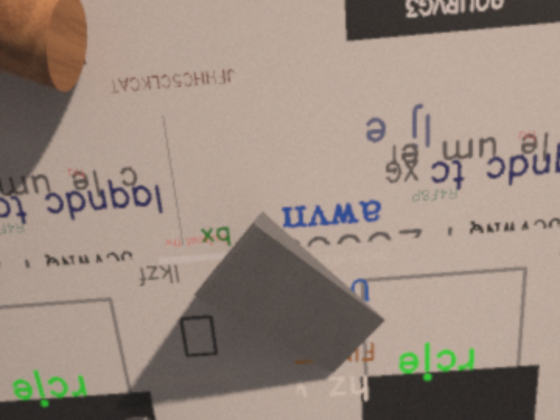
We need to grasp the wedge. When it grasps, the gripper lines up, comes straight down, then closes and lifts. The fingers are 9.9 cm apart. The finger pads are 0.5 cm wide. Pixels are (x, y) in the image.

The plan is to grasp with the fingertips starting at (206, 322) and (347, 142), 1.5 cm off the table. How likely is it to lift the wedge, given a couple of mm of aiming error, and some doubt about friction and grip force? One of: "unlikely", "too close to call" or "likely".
likely
